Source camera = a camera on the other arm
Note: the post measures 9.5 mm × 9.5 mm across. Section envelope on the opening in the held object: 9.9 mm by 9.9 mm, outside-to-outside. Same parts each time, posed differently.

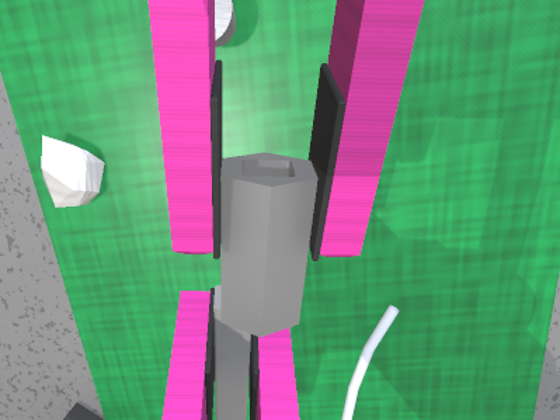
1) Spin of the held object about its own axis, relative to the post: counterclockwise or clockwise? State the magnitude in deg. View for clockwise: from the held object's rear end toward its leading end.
0.0°

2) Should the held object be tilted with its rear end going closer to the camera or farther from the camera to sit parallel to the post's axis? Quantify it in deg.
Closer, 4.8°
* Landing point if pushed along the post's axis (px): (258, 314)

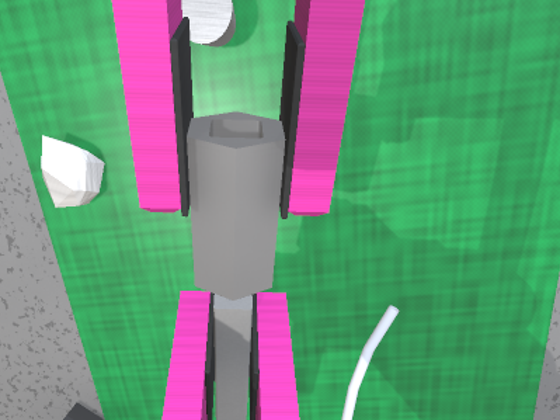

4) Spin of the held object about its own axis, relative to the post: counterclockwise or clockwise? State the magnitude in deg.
0.0°

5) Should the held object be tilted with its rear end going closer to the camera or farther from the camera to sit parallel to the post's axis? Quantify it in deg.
0.0°
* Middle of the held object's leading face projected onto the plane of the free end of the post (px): (233, 297)

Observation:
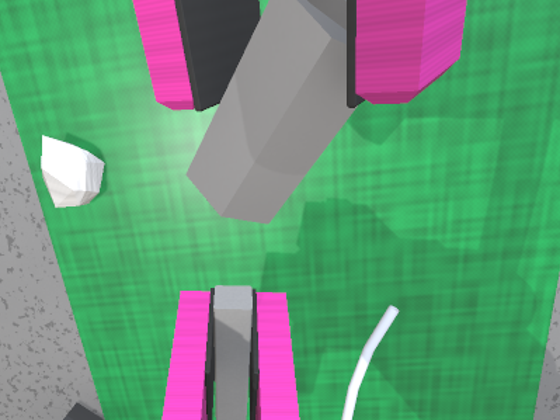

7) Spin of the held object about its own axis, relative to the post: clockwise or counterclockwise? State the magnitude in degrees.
Clockwise, 11.6°

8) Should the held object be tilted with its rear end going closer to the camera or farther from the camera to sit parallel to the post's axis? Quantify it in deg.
Farther, 15.8°
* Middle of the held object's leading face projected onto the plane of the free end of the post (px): (232, 309)

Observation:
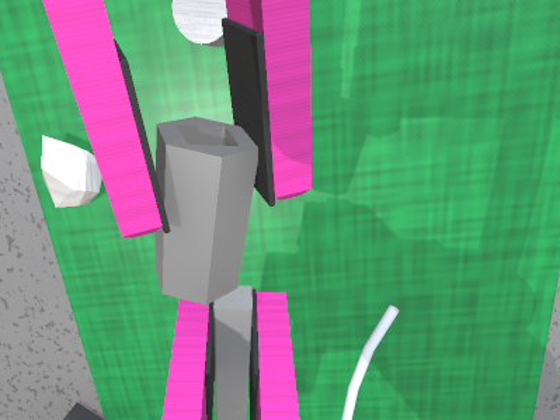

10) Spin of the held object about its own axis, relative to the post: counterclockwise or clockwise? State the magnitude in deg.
Counterclockwise, 16.9°
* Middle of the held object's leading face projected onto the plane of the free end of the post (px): (196, 297)

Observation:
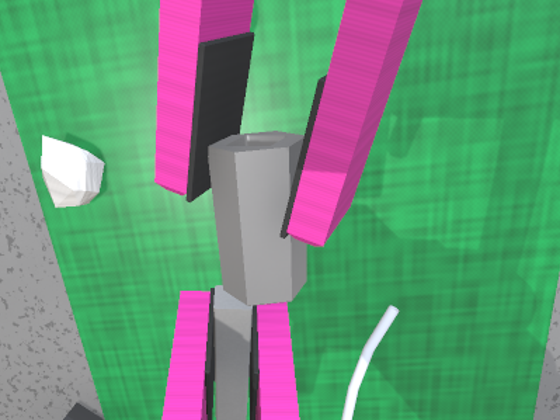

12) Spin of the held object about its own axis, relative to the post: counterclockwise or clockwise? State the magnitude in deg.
Clockwise, 25.5°

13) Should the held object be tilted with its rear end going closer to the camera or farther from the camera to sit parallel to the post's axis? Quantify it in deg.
Closer, 8.7°
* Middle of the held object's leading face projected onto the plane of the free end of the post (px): (264, 297)

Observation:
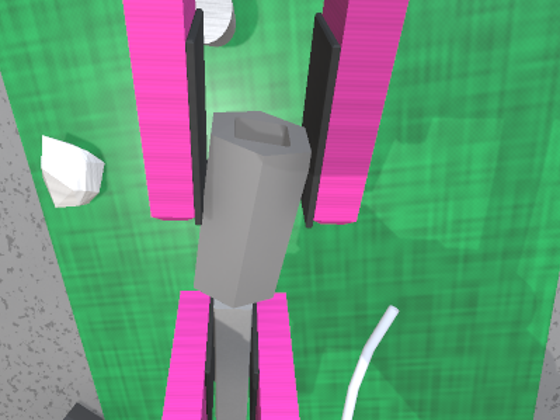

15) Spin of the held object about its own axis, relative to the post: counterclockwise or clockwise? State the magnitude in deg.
0.0°

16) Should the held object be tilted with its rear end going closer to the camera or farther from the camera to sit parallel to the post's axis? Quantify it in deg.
Farther, 2.3°
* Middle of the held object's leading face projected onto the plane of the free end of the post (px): (233, 308)

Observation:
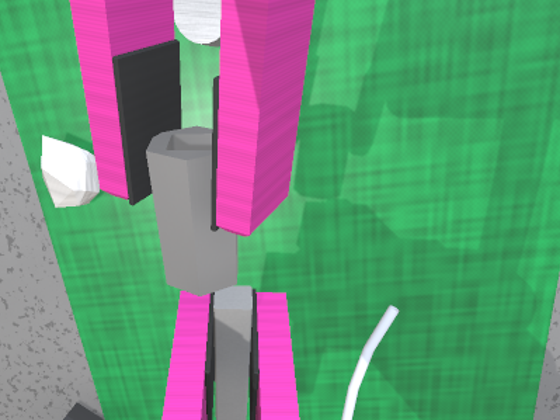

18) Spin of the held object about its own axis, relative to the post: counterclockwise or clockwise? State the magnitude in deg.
Clockwise, 1.6°

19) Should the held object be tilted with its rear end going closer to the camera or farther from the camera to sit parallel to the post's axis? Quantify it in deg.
Closer, 0.6°
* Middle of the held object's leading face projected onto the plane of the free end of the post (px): (203, 276)

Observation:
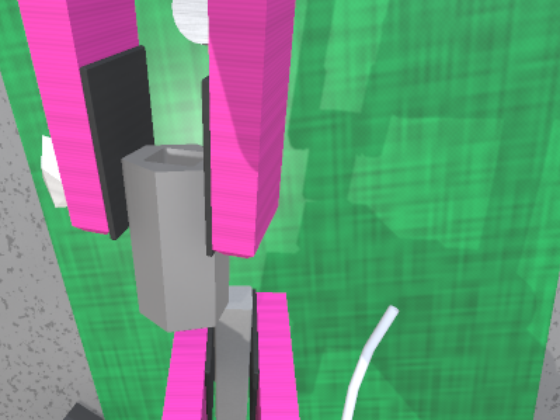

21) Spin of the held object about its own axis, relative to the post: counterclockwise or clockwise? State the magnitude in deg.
Clockwise, 15.6°

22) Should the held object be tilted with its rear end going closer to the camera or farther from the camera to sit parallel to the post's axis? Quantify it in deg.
Closer, 6.4°
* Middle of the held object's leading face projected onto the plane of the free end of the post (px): (185, 318)
